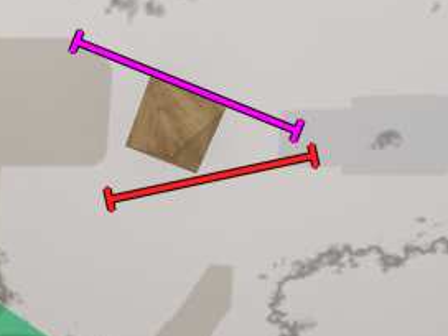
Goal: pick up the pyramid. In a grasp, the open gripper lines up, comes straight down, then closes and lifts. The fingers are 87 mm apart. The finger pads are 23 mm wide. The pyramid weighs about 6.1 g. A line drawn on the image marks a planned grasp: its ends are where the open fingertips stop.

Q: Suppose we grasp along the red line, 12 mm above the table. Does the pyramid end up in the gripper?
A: No
